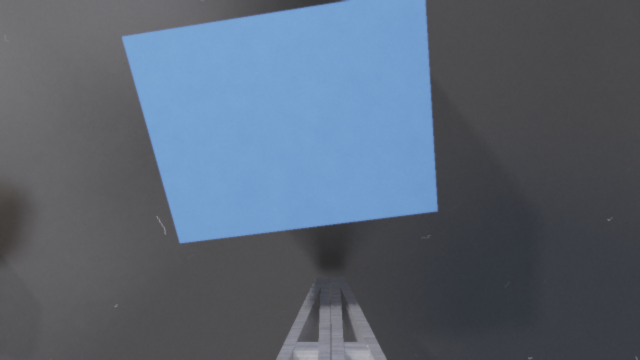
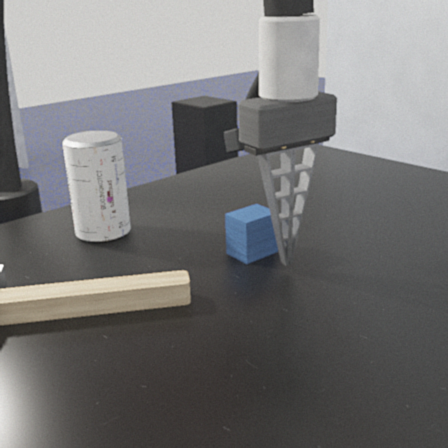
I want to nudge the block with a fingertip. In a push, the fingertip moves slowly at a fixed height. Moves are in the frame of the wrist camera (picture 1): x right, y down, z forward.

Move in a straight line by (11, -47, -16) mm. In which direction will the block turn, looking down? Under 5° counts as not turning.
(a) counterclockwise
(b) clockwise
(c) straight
a
